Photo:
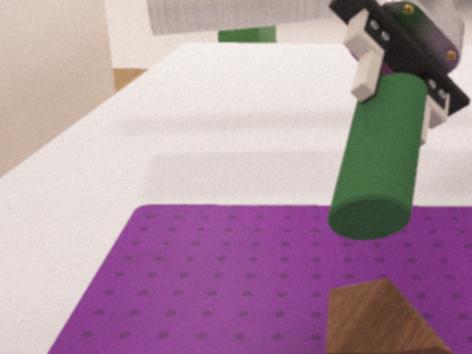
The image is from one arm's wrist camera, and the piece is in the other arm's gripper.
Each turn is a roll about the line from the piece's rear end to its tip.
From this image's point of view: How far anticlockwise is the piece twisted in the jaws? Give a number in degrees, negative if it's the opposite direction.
-11

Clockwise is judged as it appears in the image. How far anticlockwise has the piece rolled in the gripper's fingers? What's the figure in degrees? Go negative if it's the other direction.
-11

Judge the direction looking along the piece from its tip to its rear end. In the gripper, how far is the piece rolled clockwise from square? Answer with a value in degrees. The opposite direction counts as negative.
+11
